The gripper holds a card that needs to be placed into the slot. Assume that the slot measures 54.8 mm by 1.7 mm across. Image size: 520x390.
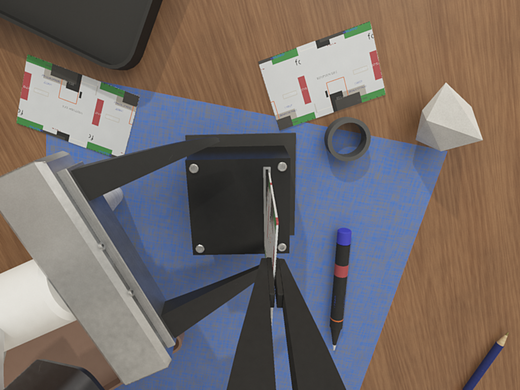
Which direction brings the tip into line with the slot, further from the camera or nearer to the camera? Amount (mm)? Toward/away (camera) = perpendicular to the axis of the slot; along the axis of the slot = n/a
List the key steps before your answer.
Tip at (267, 211), slot at (267, 208)
Gap along the axis ≈ 2.3 mm
Pushed straight in, it lands at (266, 210)
Its miss has a component of 1.7 px further from the camera
Scale that way ≈ 1.39 px/mm
Offset = 1.7 / 1.39 = 1.2 mm
So: Nearer, 1.2 mm
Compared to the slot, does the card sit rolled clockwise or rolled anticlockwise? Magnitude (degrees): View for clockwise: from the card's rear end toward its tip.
Clockwise, 3°
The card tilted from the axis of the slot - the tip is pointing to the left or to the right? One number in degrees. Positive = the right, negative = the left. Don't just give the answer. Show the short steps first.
Tip at (267, 211)
50 mm back along its center line: (270, 244)
If it were straight, that would be at (270, 244)
The difference has a component of 0.0 px to the left
At about 1.89 px/mm, that's 0.0 / 1.89 = 0.0 mm
Its rear end leans asin(0.0 / 50) = 0° that way
So: 0
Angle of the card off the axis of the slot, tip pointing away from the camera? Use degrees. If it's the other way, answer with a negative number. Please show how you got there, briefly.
If it were straight, the card would be seen about 20° from end-on
It's seen about 20° from end-on
Its rear end leans 20 - 20 = 0°
So: 0
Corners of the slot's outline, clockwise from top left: (265, 170), (268, 170), (269, 245), (266, 245)
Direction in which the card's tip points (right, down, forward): [0.00, -0.30, 0.95]
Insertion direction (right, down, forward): [0.00, -0.30, 0.95]
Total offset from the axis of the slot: 1.3 mm
